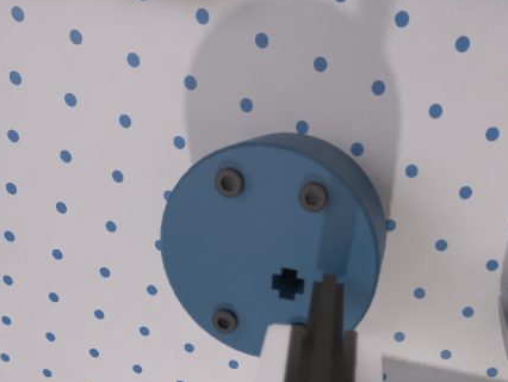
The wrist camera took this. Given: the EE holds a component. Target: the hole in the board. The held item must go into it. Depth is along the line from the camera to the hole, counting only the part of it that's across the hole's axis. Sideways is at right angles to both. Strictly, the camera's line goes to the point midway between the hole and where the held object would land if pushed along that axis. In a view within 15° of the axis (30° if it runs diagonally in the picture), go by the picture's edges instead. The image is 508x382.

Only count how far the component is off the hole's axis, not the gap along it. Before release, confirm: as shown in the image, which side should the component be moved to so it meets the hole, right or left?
Left
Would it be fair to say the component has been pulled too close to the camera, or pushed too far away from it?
pulled
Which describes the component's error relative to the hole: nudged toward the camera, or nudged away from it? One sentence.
It's nudged toward the camera.
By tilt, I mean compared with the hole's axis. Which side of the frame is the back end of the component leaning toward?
Right
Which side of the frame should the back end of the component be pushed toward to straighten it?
Left
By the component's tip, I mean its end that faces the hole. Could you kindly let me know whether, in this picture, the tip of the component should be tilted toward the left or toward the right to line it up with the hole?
The tip should be tilted toward the right.
